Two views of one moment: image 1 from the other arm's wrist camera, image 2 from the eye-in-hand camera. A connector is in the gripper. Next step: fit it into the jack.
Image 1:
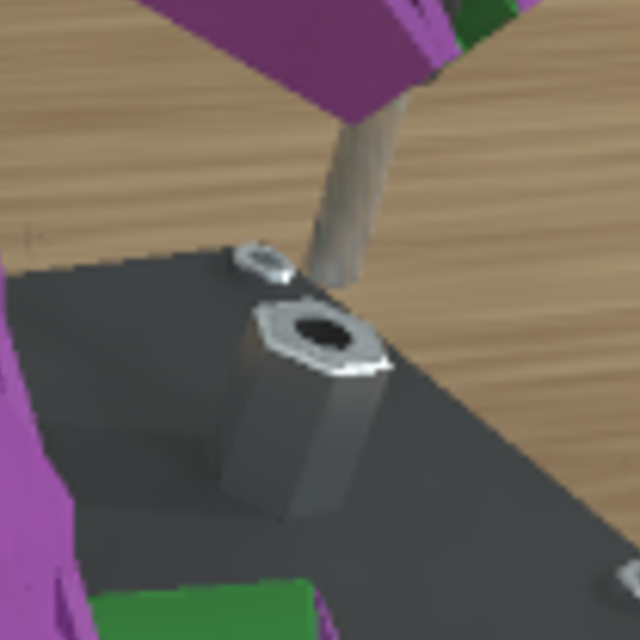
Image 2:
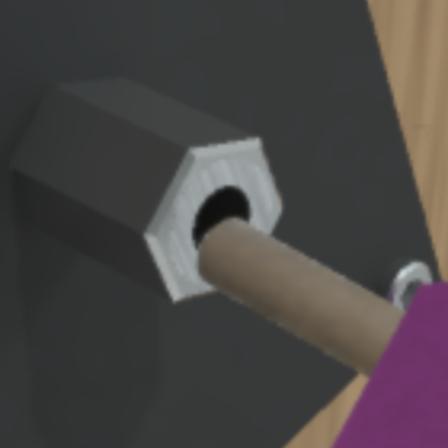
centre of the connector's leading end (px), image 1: [329, 277]
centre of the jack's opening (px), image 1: [323, 333]
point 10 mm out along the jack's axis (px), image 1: [366, 211]
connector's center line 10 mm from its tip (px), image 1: [361, 158]
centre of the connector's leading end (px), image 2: [215, 246]
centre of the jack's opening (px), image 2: [221, 222]
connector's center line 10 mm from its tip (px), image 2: [351, 324]
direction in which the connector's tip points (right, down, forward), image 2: [-0.80, -0.44, 0.41]
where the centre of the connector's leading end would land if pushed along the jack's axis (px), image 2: [180, 229]
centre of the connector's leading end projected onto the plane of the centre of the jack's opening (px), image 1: [317, 311]
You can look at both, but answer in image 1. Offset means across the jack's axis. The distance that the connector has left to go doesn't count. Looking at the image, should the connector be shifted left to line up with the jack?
No
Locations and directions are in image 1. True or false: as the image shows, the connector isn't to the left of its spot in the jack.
False
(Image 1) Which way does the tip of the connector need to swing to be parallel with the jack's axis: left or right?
left
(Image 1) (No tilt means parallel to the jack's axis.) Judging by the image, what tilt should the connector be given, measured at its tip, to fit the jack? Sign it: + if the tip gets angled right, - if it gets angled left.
-3°
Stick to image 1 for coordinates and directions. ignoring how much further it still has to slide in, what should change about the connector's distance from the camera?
make it closer
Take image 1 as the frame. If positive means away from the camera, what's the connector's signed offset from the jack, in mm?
+3 mm
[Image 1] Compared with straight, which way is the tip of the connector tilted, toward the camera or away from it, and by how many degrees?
Away from the camera, 5°
